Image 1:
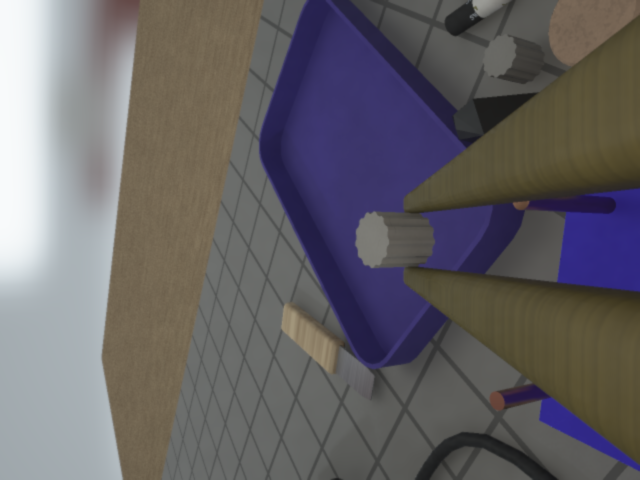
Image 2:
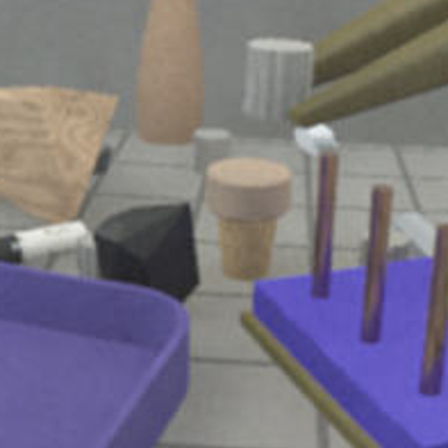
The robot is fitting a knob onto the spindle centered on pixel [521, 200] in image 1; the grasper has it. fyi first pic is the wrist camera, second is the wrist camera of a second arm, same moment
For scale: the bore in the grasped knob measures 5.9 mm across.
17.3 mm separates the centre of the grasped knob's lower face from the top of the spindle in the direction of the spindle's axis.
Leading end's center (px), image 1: (416, 239)
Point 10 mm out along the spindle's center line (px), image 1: (497, 198)
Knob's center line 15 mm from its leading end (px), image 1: (377, 239)
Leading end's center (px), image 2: (277, 112)
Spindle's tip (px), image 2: (329, 154)
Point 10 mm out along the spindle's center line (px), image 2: (331, 120)
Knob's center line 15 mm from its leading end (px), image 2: (280, 54)
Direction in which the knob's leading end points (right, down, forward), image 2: [-0.06, 0.98, 0.19]
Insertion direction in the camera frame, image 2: [-0.06, 0.98, 0.19]
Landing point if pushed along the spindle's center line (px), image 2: (273, 177)
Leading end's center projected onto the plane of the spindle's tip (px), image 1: (456, 239)
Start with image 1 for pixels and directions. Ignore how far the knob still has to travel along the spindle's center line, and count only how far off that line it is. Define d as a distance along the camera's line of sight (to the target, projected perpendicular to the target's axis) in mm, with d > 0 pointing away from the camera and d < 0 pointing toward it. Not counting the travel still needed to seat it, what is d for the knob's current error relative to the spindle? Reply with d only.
25
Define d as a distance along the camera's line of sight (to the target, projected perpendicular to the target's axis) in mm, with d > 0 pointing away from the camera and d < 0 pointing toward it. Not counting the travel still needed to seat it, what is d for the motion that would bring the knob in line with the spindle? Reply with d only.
-25
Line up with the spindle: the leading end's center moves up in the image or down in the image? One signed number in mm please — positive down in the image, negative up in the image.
-13
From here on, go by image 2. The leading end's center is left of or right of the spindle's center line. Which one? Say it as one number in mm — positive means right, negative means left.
-15
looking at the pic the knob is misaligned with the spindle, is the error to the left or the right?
to the left
